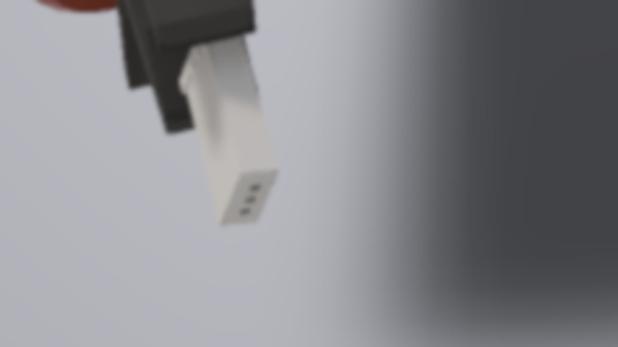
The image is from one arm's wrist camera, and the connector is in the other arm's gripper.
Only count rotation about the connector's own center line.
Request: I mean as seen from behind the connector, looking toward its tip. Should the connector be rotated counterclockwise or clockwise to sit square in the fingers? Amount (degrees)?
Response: Clockwise, 18°
